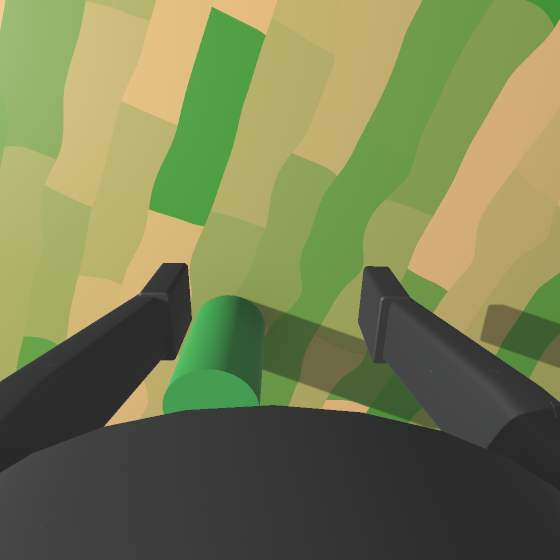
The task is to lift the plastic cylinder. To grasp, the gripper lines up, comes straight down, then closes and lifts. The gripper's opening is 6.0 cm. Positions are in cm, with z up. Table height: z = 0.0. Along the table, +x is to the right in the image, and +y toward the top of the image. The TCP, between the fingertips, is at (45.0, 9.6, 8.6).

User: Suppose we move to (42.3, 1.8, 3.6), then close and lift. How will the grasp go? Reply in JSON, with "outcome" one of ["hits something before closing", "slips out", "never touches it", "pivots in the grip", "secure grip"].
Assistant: {"outcome": "secure grip"}
